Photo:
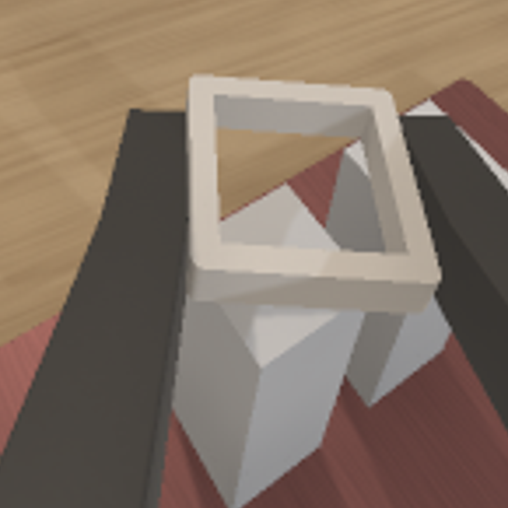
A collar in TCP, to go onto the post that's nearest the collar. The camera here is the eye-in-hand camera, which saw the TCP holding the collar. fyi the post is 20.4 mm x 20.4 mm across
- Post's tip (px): (275, 267)
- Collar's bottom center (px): (293, 200)
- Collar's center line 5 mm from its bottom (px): (300, 177)
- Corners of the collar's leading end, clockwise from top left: (183, 107), (378, 121), (428, 316), (184, 301)
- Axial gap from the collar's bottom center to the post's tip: 17.7 mm
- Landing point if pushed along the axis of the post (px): (279, 268)
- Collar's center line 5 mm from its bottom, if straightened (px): (297, 179)
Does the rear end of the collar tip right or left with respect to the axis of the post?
Right
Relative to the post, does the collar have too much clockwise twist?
Yes.
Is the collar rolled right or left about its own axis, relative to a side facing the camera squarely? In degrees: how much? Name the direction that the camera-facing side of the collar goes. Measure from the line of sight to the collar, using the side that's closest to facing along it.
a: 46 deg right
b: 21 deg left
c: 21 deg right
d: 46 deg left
c
